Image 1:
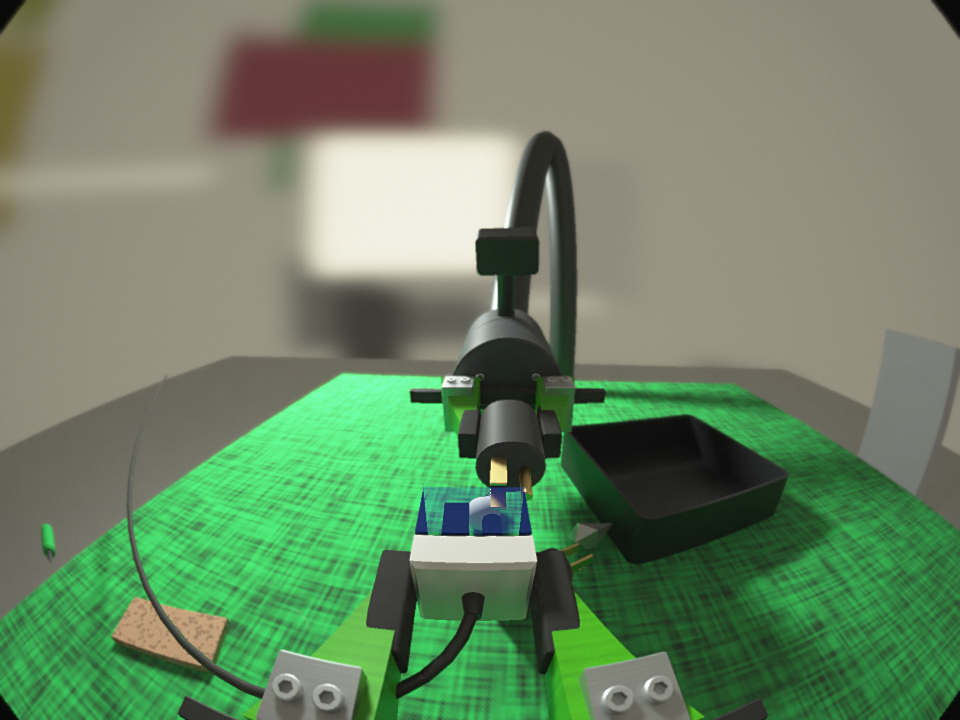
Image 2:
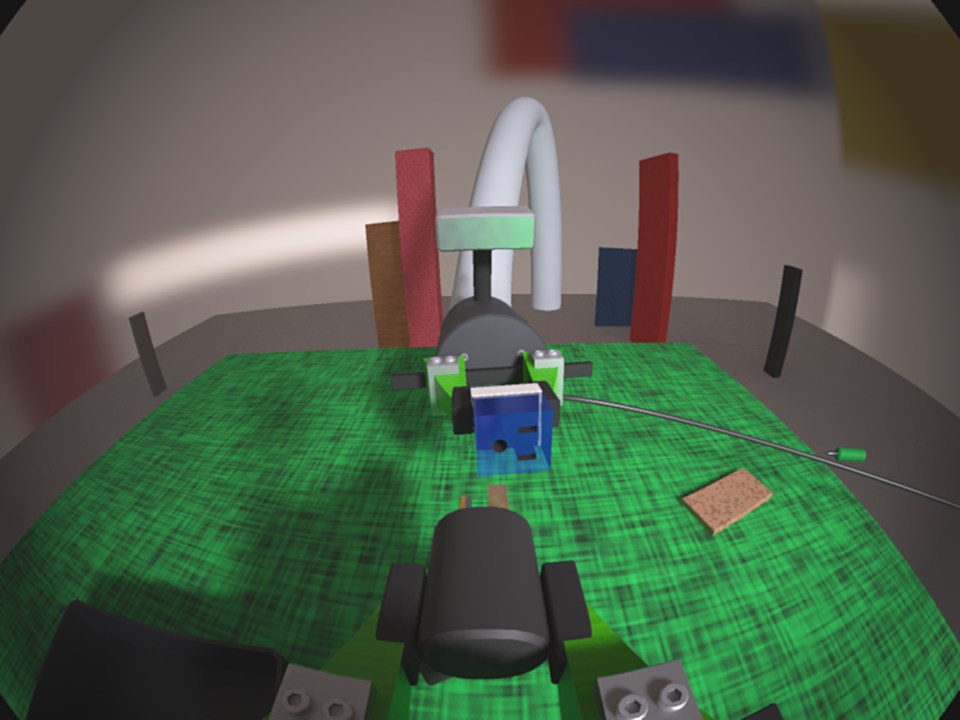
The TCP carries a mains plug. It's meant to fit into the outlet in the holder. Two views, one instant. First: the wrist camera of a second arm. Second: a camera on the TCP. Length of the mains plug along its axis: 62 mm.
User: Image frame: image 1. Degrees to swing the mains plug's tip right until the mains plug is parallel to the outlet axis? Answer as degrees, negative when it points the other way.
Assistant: 4

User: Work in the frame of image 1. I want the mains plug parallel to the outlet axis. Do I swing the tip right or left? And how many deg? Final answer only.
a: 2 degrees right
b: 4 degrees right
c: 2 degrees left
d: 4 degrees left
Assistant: b

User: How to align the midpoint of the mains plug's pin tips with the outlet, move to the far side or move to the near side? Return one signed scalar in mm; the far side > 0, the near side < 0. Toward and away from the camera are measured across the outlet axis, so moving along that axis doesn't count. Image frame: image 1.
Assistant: -10

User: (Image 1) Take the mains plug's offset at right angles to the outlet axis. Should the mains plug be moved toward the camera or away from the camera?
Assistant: toward the camera

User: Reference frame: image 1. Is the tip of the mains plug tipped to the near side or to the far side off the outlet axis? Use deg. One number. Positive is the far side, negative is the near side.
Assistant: -1
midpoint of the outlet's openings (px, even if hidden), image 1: [473, 520]
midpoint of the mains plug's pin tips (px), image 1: [511, 497]
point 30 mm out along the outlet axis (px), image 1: [473, 466]
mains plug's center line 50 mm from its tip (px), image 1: [509, 432]
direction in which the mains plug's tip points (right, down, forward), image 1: [-0.06, 0.33, -0.94]
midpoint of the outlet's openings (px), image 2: [514, 445]
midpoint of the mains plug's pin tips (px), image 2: [482, 499]
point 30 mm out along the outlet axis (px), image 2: [528, 490]
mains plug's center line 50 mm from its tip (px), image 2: [483, 620]
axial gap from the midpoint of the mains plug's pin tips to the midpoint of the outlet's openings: 22 mm
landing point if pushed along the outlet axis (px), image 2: [478, 466]
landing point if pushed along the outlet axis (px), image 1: [516, 537]

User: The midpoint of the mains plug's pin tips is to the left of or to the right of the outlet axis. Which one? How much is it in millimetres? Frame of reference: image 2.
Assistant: left, 16 mm

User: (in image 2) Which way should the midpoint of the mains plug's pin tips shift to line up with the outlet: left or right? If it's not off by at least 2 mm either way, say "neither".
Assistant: right

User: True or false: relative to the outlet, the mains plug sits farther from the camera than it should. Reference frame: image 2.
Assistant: True

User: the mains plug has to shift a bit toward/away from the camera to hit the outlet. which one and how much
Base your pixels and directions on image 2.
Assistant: toward, 7 mm
